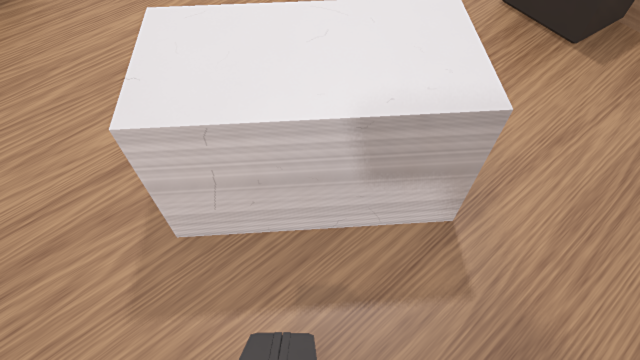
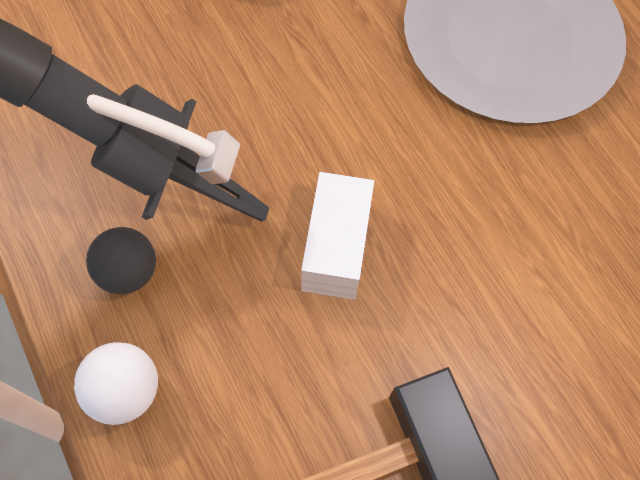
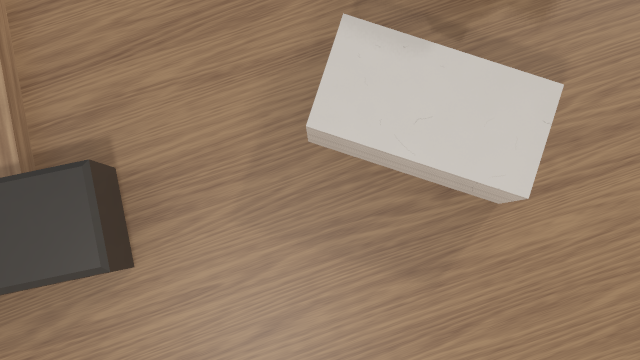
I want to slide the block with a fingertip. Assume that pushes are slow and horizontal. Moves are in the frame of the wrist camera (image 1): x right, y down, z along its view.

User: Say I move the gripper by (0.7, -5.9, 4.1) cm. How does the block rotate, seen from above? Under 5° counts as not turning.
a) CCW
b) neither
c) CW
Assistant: b
